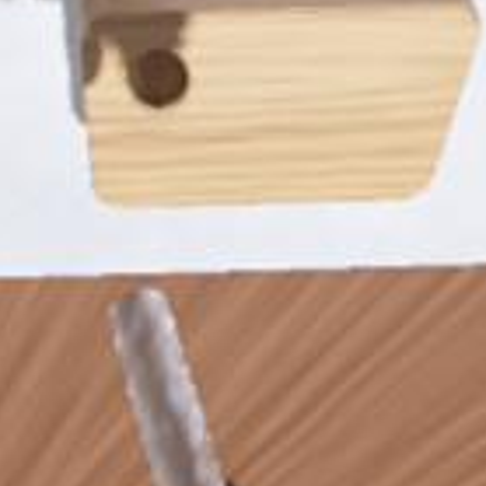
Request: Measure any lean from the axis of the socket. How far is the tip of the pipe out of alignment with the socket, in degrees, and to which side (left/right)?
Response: 12 degrees, left
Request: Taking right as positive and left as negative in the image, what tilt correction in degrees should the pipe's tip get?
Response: 12°
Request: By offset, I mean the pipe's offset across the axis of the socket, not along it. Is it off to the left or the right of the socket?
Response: left
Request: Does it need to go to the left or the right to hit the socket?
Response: right
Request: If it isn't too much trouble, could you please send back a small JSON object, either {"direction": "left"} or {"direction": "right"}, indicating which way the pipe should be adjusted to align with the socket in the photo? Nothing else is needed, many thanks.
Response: {"direction": "right"}
